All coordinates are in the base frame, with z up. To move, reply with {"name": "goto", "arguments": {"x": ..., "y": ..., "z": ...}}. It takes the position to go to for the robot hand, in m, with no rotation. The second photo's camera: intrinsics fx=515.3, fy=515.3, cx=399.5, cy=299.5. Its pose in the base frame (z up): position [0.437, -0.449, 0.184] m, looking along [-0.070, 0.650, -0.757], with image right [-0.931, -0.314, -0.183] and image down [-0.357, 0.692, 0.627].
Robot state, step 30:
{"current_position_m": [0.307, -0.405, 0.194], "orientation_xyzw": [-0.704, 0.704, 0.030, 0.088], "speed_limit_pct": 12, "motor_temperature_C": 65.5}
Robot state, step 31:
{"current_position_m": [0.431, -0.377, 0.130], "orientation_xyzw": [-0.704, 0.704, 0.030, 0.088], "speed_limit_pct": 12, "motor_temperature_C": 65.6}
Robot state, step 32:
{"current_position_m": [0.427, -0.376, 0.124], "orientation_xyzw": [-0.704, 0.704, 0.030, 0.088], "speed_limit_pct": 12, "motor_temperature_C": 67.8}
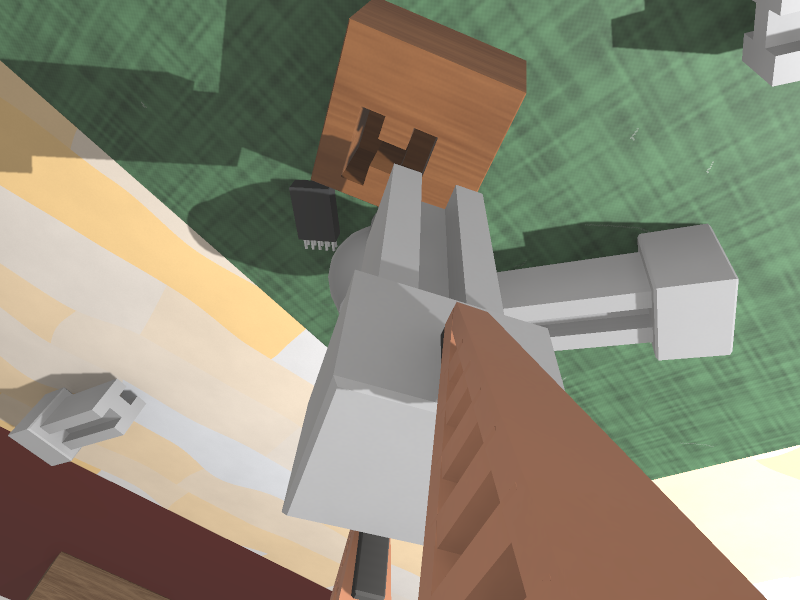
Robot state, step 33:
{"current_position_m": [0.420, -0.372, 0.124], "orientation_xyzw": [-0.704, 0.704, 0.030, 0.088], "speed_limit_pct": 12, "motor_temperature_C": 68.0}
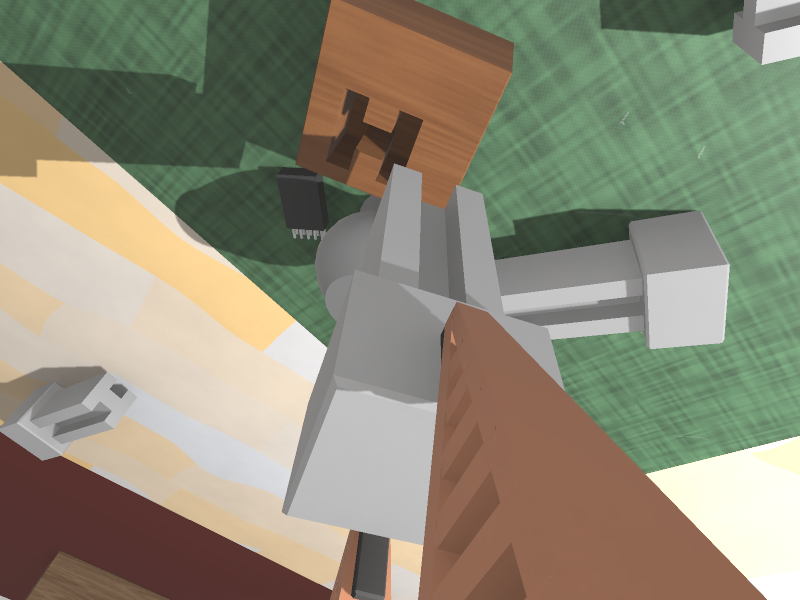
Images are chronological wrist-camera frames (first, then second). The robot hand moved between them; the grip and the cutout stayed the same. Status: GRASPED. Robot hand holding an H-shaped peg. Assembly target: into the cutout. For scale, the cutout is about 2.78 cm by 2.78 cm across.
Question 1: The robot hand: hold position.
{"name": "goto", "arguments": {"x": 0.420, "y": -0.372, "z": 0.124}}

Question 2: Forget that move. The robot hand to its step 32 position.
{"name": "goto", "arguments": {"x": 0.427, "y": -0.376, "z": 0.124}}
